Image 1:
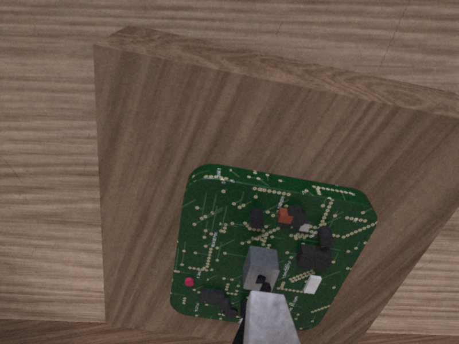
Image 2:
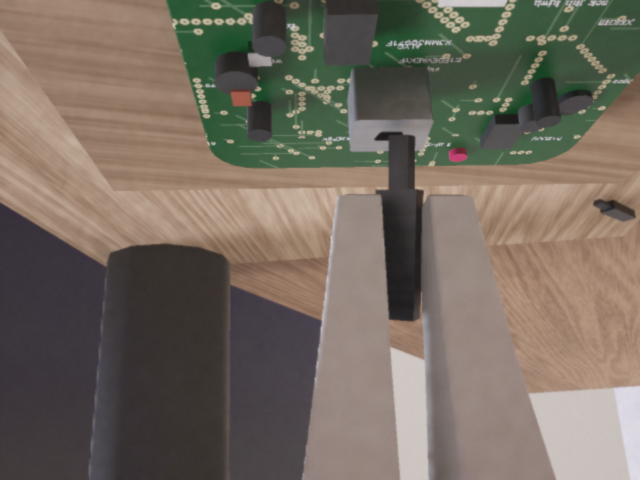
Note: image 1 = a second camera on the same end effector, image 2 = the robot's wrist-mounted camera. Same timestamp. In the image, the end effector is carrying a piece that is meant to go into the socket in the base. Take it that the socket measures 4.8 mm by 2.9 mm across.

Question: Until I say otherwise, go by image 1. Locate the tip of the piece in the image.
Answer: (267, 286)
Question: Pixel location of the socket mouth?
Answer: (261, 279)
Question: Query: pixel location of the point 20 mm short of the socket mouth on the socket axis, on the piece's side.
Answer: (263, 334)
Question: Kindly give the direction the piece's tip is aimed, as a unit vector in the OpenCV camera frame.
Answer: [0.37, -0.44, 0.82]
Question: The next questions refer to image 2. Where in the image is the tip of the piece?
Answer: (400, 135)
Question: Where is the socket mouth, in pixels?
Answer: (390, 136)
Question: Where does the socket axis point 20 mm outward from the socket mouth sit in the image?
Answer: (398, 254)
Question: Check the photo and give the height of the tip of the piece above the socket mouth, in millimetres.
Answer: 1.3
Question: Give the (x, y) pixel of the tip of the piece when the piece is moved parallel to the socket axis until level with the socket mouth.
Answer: (399, 128)
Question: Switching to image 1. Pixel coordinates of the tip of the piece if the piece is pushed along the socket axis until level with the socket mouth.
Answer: (267, 283)
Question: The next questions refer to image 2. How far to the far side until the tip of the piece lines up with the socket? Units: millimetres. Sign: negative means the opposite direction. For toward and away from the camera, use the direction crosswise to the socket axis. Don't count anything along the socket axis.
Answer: +2.3
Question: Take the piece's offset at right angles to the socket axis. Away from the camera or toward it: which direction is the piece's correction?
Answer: Away from the camera.
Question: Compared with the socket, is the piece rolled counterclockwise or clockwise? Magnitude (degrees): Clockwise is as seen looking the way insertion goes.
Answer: 27° counterclockwise
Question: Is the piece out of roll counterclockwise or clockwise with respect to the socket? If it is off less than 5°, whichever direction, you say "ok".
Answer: Counterclockwise
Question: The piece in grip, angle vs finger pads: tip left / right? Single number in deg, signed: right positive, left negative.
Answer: 0
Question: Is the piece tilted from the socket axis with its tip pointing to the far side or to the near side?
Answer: Near side
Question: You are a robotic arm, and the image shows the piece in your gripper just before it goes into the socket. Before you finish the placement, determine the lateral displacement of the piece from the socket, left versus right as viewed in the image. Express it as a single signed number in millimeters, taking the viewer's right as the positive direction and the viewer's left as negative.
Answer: +1.6 mm
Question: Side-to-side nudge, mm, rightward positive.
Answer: -1.6 mm
